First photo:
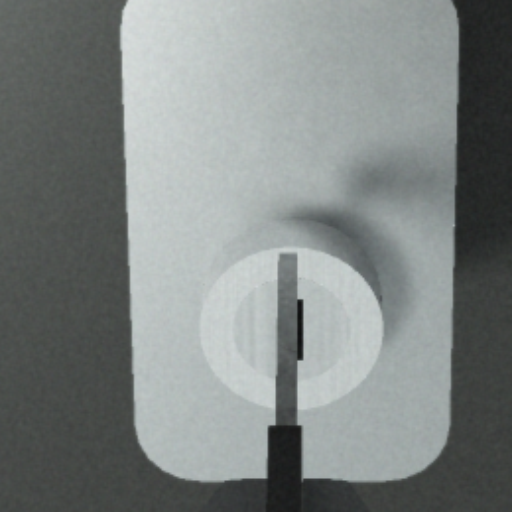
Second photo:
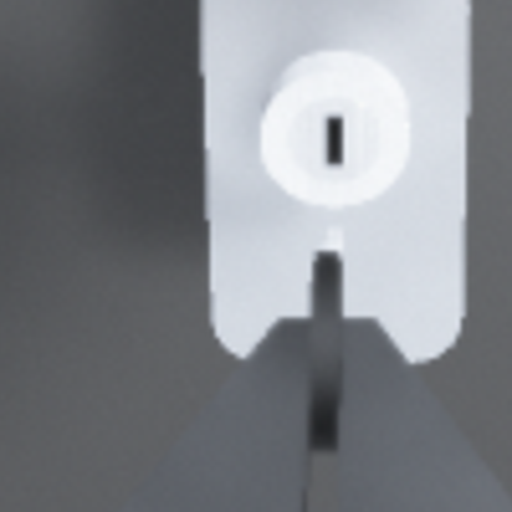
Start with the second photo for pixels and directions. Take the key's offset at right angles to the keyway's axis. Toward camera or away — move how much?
11.9 mm toward the camera.

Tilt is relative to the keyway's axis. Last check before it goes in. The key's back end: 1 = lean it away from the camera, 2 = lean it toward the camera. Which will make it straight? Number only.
1

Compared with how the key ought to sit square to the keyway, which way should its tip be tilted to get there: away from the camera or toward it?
Toward it
